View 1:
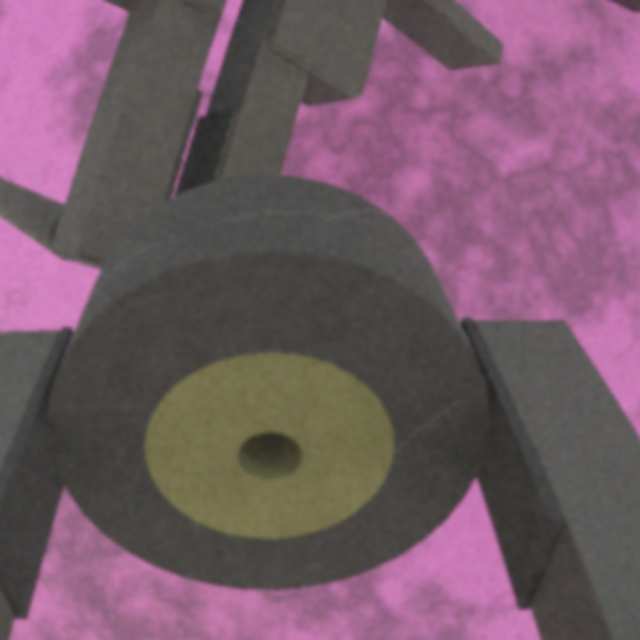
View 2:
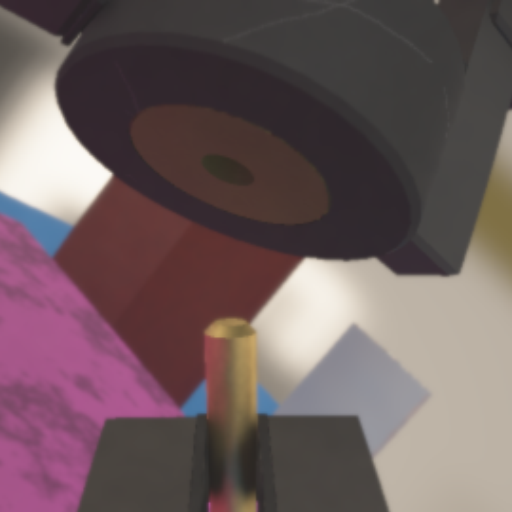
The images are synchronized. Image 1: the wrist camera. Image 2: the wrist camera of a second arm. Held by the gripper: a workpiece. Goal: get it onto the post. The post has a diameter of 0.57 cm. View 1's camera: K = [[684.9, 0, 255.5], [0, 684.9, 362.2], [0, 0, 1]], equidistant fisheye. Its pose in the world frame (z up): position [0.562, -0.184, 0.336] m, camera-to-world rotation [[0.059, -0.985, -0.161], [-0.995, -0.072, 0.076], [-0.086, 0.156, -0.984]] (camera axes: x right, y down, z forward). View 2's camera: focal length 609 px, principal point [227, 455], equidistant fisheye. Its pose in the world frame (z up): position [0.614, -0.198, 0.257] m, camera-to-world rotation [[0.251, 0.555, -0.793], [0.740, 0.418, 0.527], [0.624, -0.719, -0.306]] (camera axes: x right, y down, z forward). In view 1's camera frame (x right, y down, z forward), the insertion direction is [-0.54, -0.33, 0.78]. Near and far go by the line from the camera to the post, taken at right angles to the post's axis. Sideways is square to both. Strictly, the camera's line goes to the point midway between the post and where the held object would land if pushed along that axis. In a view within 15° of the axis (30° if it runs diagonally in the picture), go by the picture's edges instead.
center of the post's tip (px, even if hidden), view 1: [198, 306]
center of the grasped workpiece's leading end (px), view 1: [267, 345]
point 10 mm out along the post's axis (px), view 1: [237, 328]
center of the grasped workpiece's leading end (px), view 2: [227, 170]
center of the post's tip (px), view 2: [230, 322]
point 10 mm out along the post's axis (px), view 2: [228, 231]
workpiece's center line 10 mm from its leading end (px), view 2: [262, 99]
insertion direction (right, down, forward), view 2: [0.02, 0.90, 0.43]
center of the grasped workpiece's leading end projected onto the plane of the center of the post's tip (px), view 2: [230, 322]
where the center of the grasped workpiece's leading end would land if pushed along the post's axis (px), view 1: [198, 306]
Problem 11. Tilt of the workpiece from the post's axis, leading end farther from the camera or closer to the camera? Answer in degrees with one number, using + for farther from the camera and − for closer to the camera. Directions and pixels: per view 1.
+21
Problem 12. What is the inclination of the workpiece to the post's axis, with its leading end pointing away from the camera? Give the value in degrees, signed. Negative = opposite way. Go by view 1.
+21
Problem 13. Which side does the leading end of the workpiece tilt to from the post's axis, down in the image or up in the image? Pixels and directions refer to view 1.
up
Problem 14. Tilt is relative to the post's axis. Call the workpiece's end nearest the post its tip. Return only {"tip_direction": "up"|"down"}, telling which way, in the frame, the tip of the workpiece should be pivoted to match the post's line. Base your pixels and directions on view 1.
{"tip_direction": "down"}
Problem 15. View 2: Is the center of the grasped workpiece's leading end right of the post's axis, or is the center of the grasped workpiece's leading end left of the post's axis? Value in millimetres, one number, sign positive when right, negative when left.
0.0
